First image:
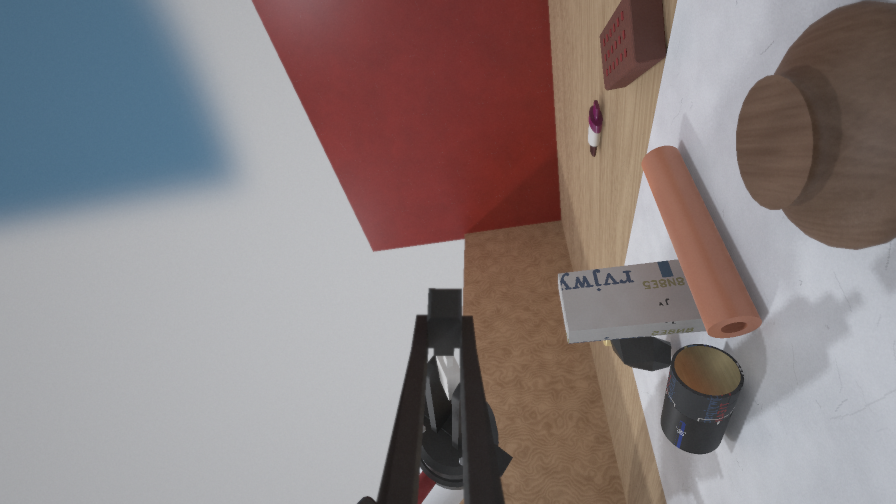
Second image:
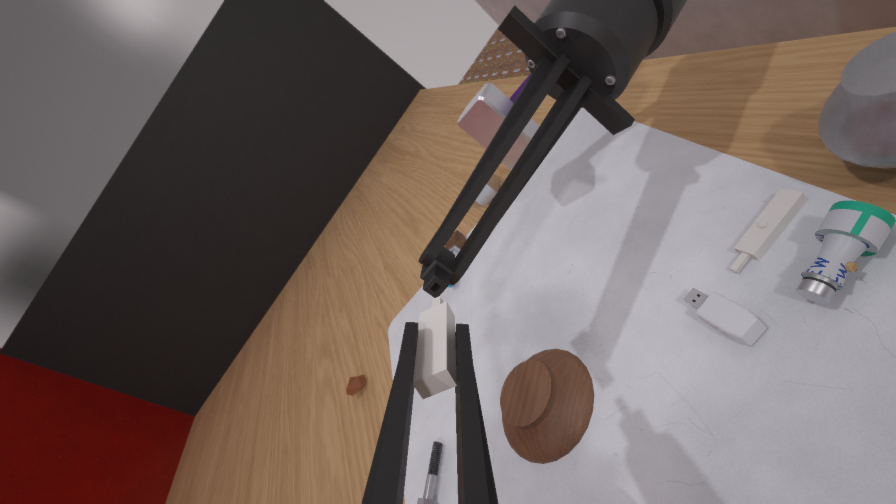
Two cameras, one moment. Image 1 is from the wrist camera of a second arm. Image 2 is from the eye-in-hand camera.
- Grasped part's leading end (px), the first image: (447,354)
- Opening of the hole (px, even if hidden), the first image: (444,345)
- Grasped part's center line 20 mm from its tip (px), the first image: (449,369)
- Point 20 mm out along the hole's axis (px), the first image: (443,363)
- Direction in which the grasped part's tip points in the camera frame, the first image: [-0.02, -0.53, -0.85]
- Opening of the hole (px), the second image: (435,287)
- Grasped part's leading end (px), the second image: (437,300)
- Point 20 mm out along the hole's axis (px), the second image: (432,312)
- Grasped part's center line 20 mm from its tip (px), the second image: (436,329)
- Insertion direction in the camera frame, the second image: [0.01, -0.36, 0.93]
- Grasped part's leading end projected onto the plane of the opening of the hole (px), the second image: (438,289)
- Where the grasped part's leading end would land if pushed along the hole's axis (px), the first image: (448,346)
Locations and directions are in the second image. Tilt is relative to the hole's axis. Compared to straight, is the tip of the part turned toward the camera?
Yes
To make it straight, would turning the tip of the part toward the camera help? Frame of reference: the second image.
No
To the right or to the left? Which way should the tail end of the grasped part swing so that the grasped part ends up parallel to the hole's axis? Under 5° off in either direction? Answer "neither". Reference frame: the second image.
neither
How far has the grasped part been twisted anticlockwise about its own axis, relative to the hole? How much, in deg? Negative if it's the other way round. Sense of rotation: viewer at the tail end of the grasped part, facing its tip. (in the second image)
-25
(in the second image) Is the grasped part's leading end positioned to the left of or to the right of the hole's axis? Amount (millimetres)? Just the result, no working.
1 mm right
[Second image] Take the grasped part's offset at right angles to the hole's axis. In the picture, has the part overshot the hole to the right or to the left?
It has overshot to the right.
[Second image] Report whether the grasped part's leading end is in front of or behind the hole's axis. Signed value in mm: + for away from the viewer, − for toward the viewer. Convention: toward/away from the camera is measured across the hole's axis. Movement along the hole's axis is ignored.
1
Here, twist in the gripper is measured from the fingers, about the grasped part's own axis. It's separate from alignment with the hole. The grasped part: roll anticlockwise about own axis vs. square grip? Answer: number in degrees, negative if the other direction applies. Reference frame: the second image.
29
